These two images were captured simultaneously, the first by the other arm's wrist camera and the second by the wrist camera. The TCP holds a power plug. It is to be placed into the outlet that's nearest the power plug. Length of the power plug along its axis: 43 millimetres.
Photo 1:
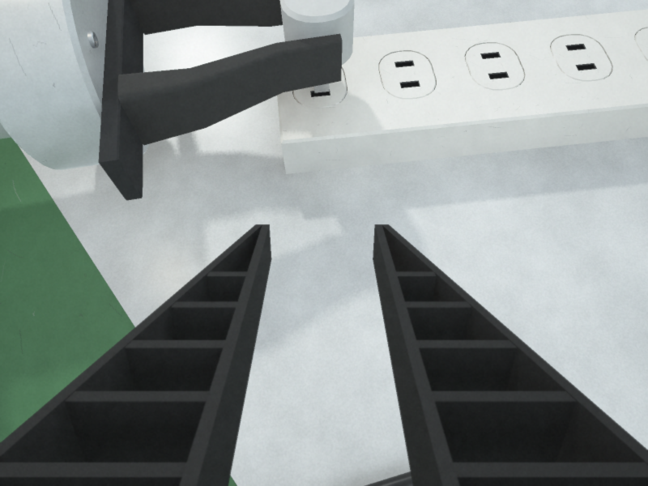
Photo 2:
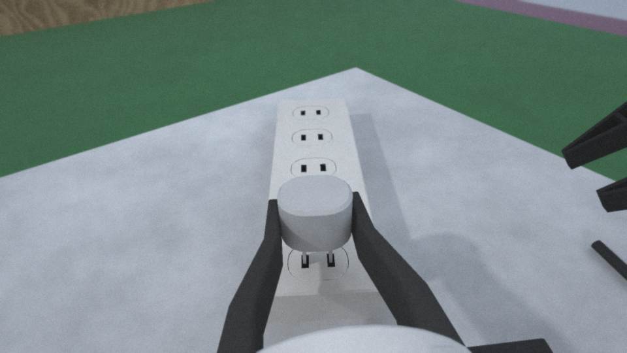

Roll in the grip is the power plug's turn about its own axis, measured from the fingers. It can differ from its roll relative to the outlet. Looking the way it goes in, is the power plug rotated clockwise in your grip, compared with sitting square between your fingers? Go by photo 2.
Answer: Yes
